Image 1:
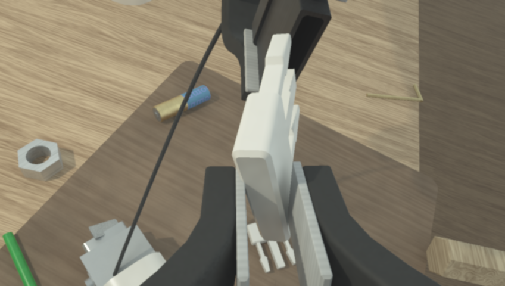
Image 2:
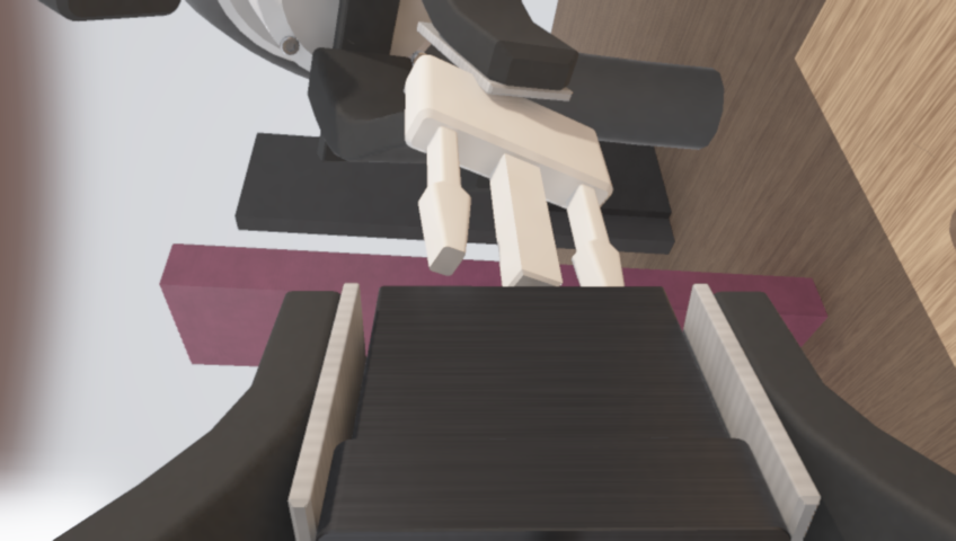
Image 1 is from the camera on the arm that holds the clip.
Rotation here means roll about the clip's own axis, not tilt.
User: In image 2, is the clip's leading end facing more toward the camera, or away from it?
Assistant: toward
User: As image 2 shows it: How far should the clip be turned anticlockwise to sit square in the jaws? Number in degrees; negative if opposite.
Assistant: +13
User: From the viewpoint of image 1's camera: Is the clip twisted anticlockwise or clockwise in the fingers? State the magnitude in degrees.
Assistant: anticlockwise, 13°
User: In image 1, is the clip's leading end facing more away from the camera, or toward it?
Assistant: away
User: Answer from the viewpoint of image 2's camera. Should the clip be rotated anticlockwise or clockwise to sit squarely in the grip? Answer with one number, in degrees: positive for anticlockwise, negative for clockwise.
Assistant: +13
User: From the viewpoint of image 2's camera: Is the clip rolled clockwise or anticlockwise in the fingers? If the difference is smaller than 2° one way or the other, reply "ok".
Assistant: clockwise
